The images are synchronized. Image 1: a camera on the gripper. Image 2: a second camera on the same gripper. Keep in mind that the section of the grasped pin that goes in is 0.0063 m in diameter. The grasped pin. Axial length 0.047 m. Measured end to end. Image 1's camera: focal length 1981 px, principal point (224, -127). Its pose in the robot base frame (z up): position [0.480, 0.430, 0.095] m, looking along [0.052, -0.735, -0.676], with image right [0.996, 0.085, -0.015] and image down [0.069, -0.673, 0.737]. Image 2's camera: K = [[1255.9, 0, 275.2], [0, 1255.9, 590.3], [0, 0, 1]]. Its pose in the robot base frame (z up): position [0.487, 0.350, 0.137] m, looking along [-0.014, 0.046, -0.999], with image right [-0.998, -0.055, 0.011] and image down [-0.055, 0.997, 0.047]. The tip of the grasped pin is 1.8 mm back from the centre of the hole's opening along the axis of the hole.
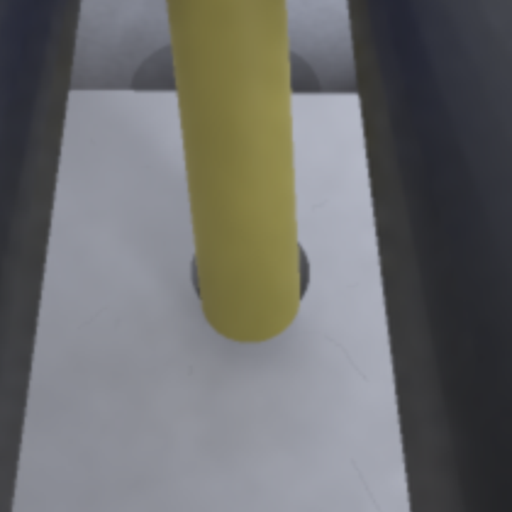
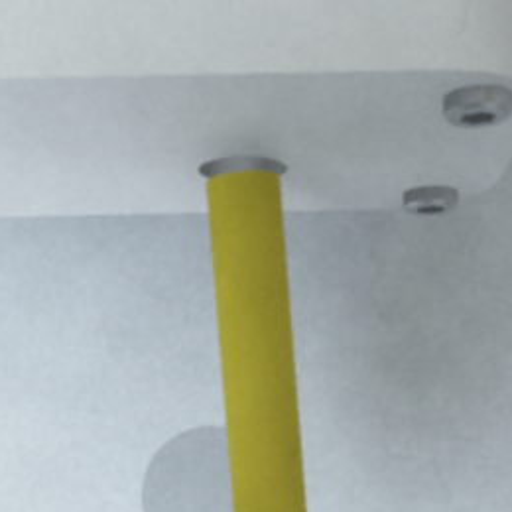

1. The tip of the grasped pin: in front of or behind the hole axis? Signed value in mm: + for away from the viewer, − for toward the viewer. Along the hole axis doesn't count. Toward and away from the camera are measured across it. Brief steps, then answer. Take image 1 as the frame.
Image 1: tip at (250, 298), hole at (250, 271)
Image 2: tip at (242, 181), hole at (242, 169)
Let g be the gap along the axis, d the offset away from image 1's camera, and s the offset to the right in image 1
s ≈ 0.1 mm
In image 1 it looks -1.7 mm out along the axis: 0.52 g + 0.86 d = -1.7
In image 2 it looks 0.9 mm out along the axis: 0.96 g + 0.27 d = 0.9
Solving: g = 1.8 mm, d = -3.1 mm
Answer: -3.1
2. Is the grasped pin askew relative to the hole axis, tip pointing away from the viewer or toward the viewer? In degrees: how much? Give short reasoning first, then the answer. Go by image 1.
If it were straight, the grasped pin would be seen about 30° from end-on
It's seen about 31° from end-on
Its tail end leans 31 - 30 = 1° away from the viewer, so its tip points toward the viewer
Answer: 1° toward
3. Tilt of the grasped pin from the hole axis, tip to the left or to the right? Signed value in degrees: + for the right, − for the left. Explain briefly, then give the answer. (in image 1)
Tip at (250, 298)
20 mm back along its center line: (235, 108)
If it were straight, that would be at (256, 112)
The difference has a component of 21.5 px to the left
At about 18.01 px/mm, that's 21.5 / 18.01 = 1.2 mm
Its tail end leans asin(1.2 / 20) = 3° that way, so its tip points to the right
Answer: 3
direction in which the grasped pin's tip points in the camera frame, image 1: [0.05, 0.69, 0.73]
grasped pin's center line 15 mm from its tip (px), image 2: (257, 361)
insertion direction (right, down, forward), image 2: [-0.02, -1.00, -0.05]
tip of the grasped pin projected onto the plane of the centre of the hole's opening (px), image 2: (242, 159)
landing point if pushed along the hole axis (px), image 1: (250, 313)
